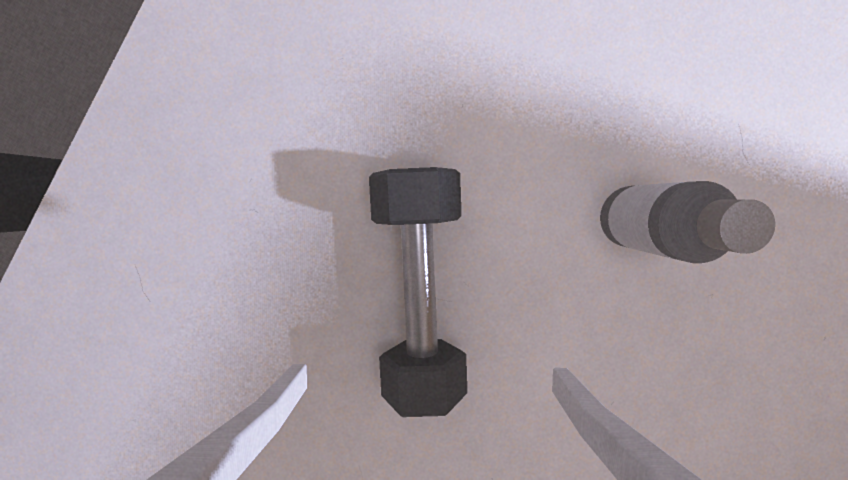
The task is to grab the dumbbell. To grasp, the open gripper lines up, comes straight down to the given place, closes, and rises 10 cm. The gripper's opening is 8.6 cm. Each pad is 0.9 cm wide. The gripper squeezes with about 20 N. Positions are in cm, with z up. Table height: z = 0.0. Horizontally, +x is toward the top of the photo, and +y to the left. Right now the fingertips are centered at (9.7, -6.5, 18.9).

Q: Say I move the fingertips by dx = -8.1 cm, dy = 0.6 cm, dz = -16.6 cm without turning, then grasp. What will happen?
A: It swings in the fingers, since they grip too far from its center of mass.
